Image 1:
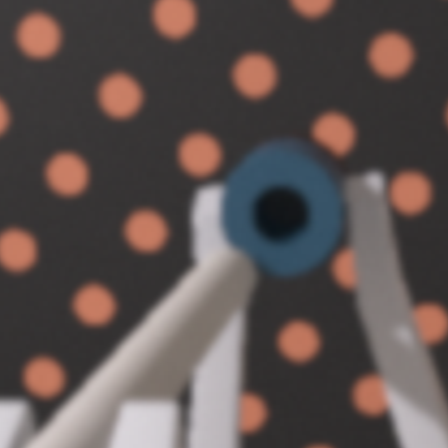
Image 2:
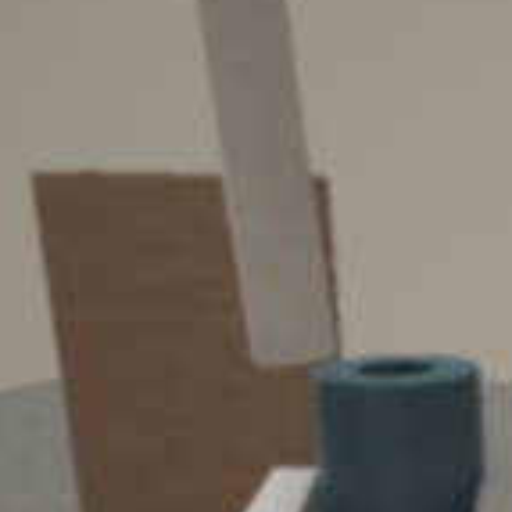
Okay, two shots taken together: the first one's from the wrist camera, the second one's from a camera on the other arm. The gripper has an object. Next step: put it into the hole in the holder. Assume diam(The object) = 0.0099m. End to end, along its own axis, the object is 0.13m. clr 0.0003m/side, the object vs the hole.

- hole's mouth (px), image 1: (281, 214)
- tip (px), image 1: (227, 276)
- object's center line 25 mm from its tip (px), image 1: (201, 308)
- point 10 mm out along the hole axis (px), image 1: (276, 223)
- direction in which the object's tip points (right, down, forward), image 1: [0.07, -0.32, 0.95]
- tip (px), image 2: (295, 356)
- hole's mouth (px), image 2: (396, 368)
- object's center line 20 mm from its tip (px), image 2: (269, 188)
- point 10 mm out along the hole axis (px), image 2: (390, 291)
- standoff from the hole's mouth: 3 mm
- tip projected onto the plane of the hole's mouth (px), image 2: (298, 383)
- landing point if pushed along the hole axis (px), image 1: (229, 272)
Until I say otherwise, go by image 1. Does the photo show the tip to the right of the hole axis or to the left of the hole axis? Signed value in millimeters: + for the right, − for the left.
-9
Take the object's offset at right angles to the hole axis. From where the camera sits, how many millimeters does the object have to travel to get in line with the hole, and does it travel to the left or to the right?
9 mm, to the right
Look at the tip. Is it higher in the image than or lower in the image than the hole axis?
lower
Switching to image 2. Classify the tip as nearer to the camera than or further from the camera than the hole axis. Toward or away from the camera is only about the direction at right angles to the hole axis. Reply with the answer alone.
nearer
